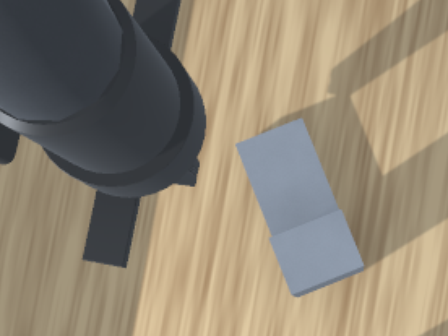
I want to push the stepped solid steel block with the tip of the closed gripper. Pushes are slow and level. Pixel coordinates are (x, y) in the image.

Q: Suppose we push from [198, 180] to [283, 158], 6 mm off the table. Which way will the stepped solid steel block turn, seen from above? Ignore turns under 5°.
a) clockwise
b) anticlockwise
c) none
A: a
